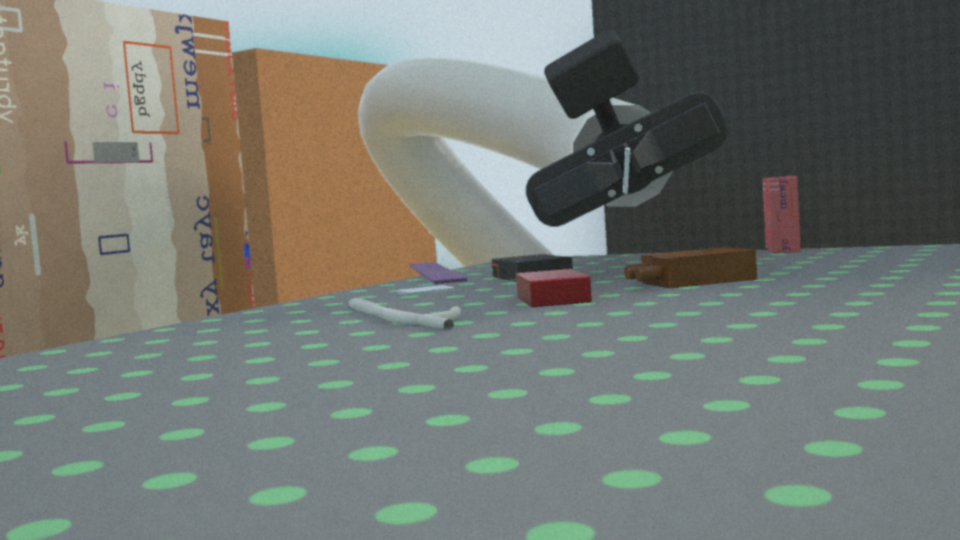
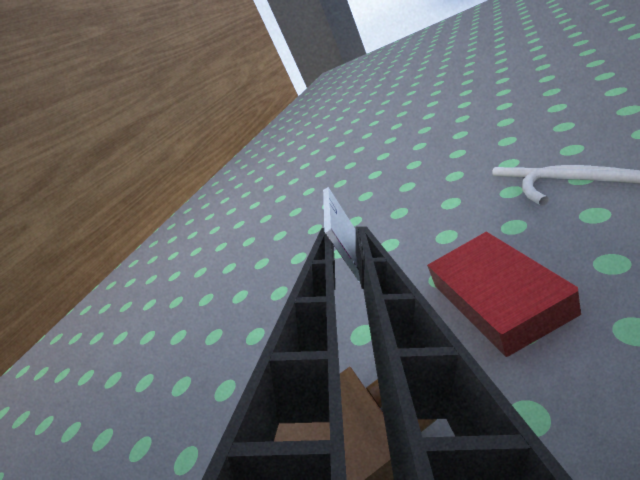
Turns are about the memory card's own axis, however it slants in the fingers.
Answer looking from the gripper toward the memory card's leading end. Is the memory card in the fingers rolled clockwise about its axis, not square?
No

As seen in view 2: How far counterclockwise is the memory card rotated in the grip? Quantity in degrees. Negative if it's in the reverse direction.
29.4

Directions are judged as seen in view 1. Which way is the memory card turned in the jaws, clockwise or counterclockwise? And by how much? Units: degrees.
Clockwise, 29.4°
